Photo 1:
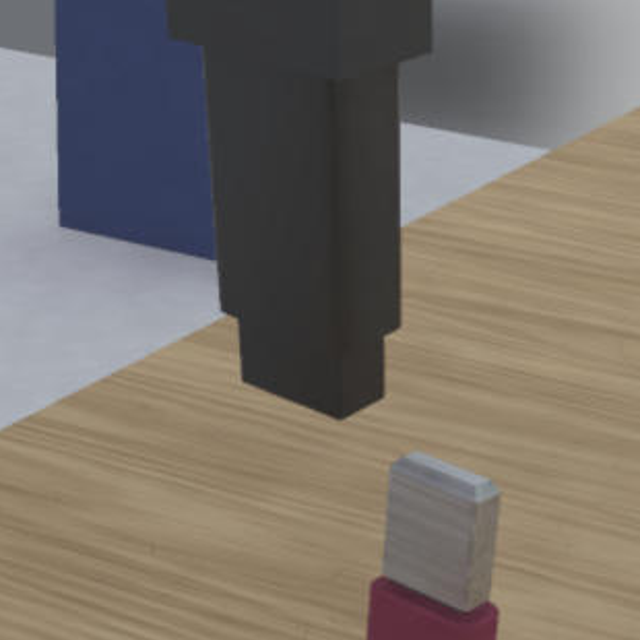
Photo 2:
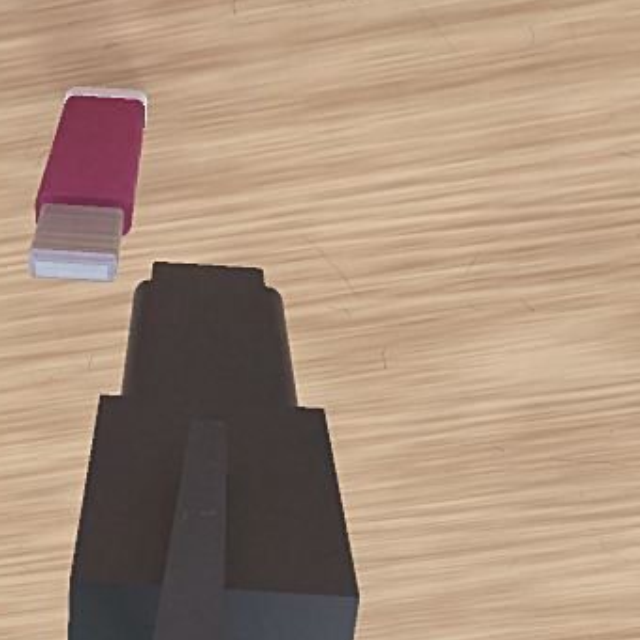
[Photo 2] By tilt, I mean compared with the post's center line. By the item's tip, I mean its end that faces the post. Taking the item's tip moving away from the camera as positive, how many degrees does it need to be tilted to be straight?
-7°
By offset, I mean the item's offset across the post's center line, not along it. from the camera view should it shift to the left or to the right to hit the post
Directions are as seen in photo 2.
to the left
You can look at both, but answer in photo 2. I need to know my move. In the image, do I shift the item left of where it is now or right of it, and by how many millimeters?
Left of it, 27.3 mm
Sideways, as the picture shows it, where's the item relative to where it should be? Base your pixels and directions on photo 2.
Too far right
